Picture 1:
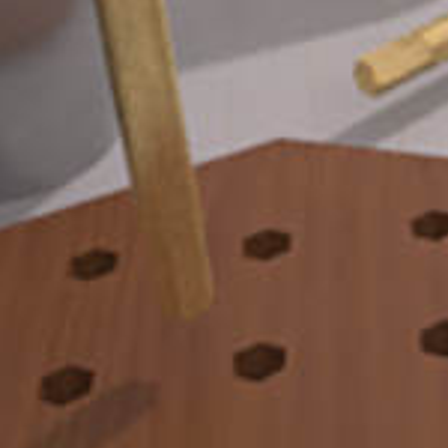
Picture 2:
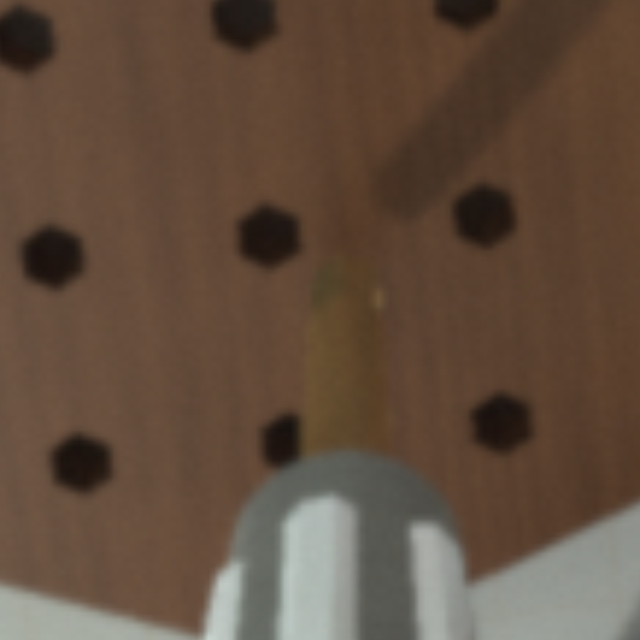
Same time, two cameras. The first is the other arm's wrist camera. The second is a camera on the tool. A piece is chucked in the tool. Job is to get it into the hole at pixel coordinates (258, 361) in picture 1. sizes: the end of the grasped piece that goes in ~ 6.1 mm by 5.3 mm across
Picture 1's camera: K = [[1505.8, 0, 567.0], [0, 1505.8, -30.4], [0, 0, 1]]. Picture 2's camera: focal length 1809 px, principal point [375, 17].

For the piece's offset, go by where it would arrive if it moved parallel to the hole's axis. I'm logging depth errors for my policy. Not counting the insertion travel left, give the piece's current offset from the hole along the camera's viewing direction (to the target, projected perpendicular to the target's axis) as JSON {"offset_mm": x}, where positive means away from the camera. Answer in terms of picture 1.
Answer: {"offset_mm": 4}
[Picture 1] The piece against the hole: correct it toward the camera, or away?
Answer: toward the camera
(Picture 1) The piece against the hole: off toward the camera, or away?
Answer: away
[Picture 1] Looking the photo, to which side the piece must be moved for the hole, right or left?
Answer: Right
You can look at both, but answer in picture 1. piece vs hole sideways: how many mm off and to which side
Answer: 6 mm, left
